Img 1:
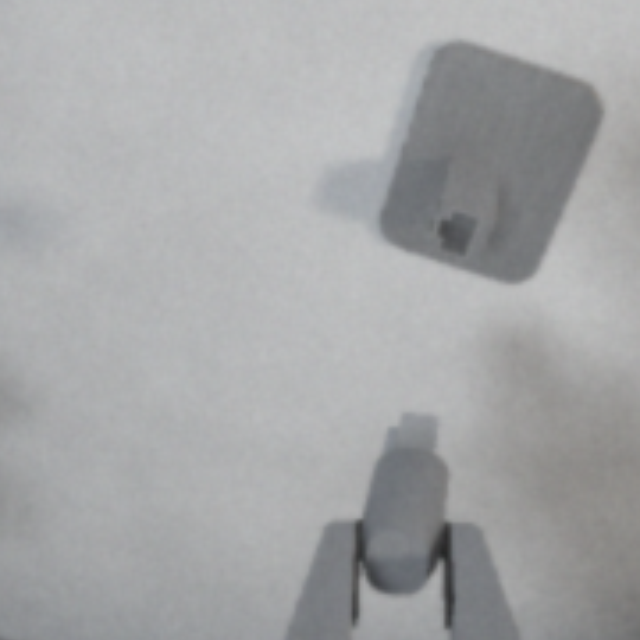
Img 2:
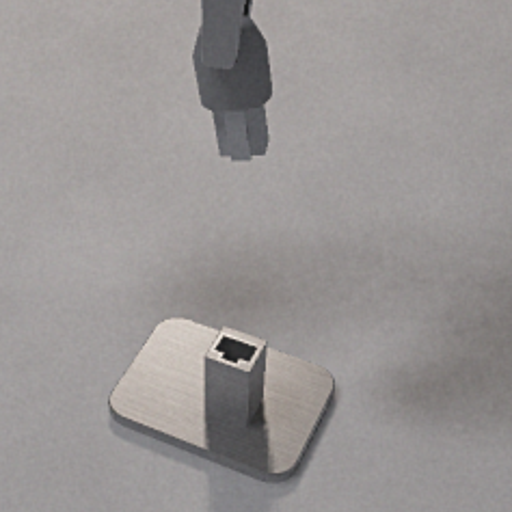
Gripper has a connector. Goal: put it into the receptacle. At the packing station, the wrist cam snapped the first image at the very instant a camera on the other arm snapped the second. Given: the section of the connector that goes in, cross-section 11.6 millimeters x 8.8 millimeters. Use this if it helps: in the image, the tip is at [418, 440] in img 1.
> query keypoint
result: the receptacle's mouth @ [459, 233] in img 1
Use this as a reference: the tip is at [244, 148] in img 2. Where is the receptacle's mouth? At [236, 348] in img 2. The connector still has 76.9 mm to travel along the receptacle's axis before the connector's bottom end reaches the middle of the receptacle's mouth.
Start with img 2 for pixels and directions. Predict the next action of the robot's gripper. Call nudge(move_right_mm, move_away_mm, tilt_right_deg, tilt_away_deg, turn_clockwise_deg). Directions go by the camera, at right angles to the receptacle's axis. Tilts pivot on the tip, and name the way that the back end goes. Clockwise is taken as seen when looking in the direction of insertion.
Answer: nudge(0.0, 0.1, 9, -3, 14)
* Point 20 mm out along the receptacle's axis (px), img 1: [451, 275]
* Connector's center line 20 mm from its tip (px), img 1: [407, 507]
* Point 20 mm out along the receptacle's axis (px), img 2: [238, 303]
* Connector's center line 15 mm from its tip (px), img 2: [236, 97]
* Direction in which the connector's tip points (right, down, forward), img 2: [0.22, 0.73, 0.65]
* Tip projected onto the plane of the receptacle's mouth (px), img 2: [236, 348]
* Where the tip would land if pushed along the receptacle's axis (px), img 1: [459, 233]
